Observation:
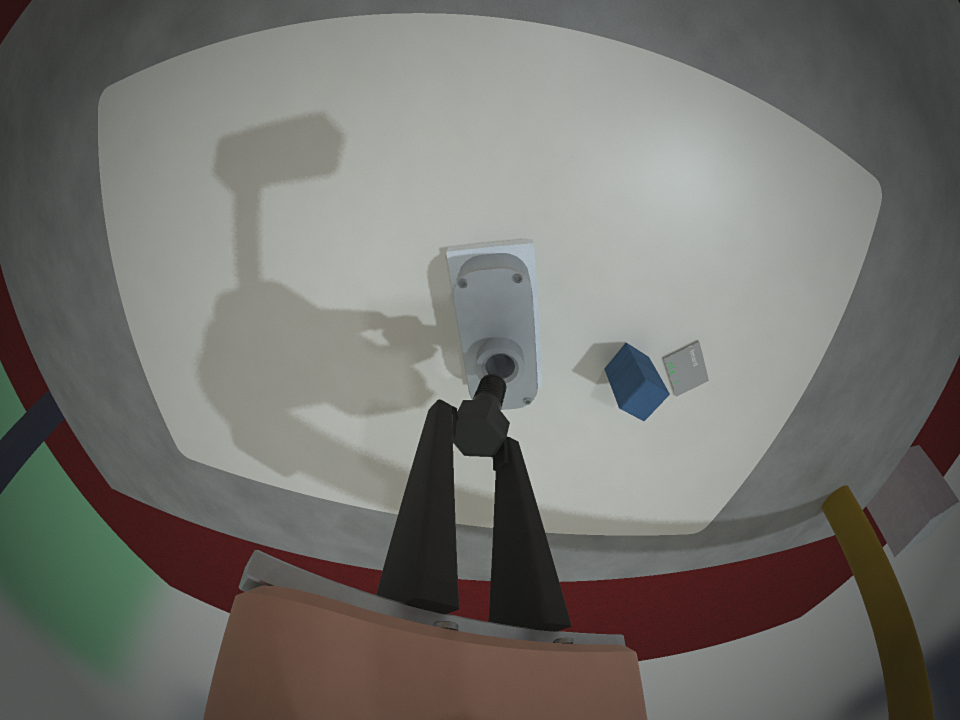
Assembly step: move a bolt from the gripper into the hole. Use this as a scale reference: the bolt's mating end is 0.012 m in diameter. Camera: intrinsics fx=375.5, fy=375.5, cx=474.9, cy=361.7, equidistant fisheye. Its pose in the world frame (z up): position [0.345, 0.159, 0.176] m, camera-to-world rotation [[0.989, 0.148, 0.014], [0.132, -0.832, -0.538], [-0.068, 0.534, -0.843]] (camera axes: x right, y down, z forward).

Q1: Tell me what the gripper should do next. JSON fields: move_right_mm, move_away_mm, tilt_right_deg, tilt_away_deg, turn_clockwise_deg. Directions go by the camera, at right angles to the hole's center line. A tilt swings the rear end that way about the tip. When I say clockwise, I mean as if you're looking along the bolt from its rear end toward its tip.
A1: {"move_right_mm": 2.7, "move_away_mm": -3.2, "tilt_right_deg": 8, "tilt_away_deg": 6, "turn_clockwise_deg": 0}

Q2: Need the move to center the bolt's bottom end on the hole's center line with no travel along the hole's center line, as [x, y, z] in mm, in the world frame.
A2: [2.2, 3.6, 0.0]

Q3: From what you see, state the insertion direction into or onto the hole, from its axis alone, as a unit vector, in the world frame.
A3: [0.00, 0.00, -1.00]

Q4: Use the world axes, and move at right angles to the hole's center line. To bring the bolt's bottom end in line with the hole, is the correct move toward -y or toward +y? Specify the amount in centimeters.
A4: +y, 0.36 cm

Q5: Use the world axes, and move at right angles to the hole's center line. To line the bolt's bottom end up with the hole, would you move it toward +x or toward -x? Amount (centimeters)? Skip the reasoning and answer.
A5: +x, 0.22 cm
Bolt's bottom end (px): (493, 385)
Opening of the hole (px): (500, 368)
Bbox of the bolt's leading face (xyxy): [479, 373, 506, 397]
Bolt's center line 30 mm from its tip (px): (479, 426)
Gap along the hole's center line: 0.83 cm
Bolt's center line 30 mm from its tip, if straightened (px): (490, 434)
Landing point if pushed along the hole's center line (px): (493, 374)
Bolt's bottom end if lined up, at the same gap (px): (499, 379)
